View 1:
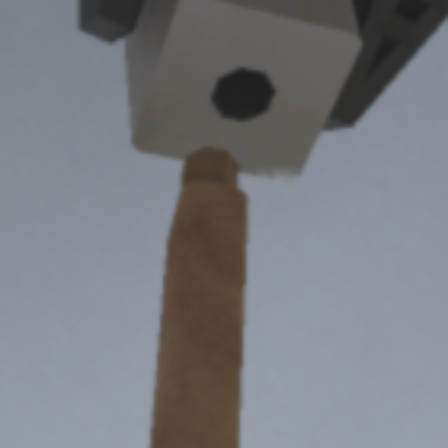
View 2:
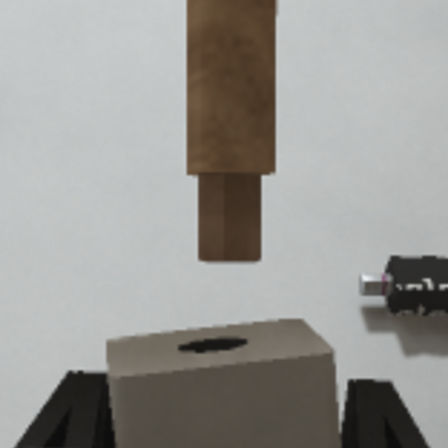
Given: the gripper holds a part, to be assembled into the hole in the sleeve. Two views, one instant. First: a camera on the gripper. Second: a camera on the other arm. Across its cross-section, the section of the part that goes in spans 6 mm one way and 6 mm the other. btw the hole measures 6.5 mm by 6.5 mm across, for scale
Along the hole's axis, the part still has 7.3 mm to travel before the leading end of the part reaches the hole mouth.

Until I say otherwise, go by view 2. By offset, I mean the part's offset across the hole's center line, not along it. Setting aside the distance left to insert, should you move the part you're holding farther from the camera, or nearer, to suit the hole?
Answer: Nearer
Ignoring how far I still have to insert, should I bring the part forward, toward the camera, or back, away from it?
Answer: I should bring it forward.
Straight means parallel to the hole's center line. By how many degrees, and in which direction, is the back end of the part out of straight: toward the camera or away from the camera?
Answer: 5°, away from the camera
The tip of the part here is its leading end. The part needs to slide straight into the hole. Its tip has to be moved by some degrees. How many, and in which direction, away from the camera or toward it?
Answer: 5 degrees, away from the camera.
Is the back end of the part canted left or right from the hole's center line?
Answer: Right
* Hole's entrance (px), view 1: (243, 95)
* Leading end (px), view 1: (210, 167)
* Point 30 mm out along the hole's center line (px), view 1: (272, 287)
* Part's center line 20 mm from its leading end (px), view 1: (201, 303)
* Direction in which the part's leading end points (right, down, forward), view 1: [0.05, -0.83, 0.55]
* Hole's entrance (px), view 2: (213, 344)
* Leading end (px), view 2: (229, 261)
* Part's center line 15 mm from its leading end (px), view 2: (229, 108)
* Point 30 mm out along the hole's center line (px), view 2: (180, 24)
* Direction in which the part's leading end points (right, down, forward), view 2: [-0.01, 0.99, 0.16]
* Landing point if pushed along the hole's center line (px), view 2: (236, 333)
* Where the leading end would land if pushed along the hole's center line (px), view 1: (205, 125)
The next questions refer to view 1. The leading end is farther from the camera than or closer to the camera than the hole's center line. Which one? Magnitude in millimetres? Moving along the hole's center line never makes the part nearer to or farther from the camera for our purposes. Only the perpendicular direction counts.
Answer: 3.2 mm farther
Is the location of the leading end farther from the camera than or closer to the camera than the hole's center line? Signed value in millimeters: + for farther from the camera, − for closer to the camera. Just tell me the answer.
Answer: 3.2
